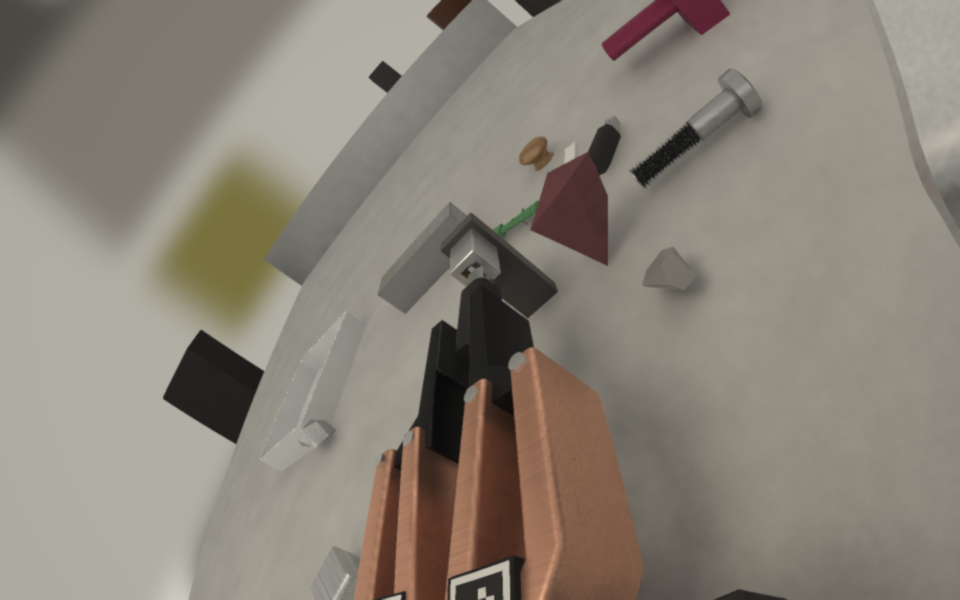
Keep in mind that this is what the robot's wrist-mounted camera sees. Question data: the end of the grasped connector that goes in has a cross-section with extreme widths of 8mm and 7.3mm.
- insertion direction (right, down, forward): [-0.04, -0.53, 0.84]
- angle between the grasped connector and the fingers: 2 degrees
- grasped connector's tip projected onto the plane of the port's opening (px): (481, 267)
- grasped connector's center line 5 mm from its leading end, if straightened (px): (482, 281)

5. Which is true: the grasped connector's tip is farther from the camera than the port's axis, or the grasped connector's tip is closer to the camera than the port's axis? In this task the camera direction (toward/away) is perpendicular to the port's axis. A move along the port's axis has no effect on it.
closer

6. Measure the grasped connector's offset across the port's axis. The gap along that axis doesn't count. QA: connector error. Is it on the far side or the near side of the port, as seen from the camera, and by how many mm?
Near side, 3 mm

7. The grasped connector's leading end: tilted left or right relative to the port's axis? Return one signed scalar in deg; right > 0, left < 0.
5

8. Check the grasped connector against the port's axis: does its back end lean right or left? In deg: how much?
left, 5 degrees
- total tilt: 7 degrees
